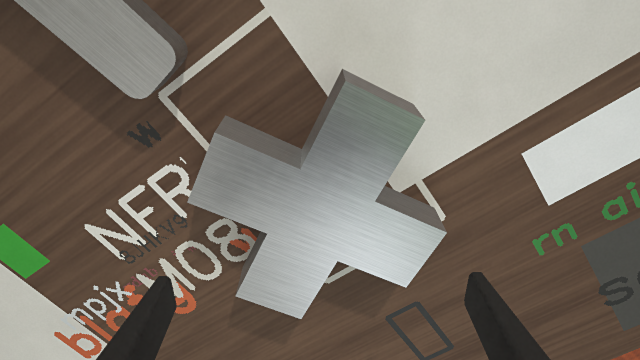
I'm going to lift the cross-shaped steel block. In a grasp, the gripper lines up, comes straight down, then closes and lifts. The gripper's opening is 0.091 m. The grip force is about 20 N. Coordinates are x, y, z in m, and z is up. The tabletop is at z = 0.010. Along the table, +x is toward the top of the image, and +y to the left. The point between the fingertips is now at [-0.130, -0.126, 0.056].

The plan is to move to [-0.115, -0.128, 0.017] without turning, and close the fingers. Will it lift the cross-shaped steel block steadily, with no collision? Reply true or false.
false

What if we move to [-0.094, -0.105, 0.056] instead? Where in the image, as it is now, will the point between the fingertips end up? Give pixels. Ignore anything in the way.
[241, 185]
